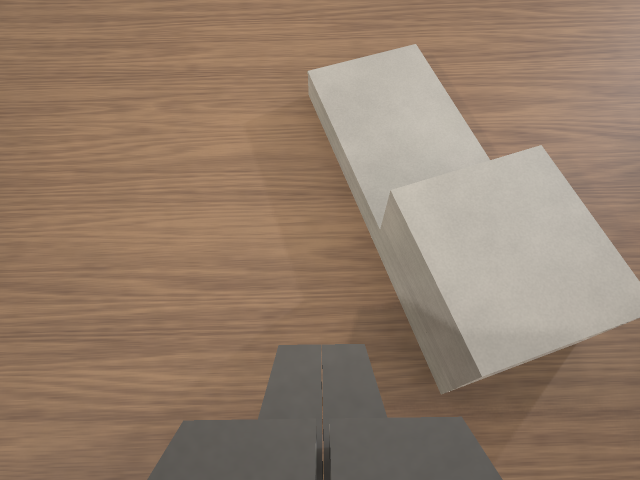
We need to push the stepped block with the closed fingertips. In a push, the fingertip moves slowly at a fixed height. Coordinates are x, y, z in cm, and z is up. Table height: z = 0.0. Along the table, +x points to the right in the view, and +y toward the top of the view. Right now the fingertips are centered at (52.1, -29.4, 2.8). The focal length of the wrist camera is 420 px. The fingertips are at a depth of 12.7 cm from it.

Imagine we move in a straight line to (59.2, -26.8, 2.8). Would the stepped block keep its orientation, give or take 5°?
No.
